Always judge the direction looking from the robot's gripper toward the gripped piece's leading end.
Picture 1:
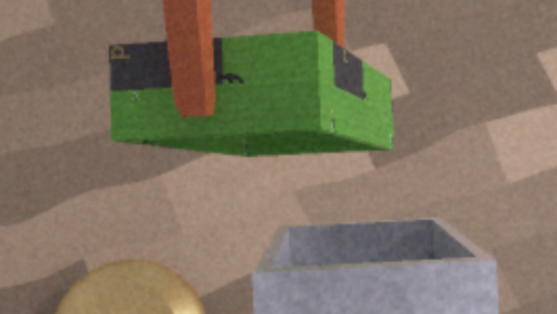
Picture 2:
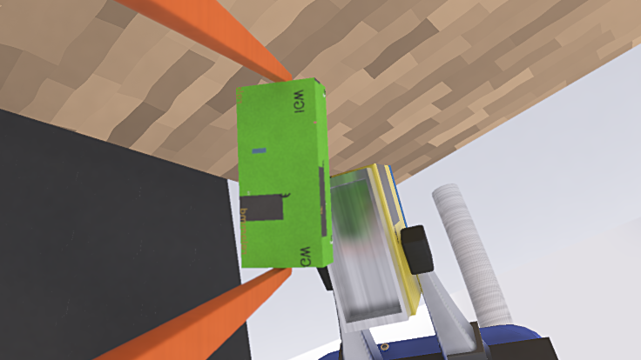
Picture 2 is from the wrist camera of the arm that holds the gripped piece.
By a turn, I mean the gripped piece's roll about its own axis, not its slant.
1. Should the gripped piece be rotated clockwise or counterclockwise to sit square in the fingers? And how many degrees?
3.8° clockwise
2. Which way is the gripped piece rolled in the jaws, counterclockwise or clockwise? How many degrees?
3.8° counterclockwise
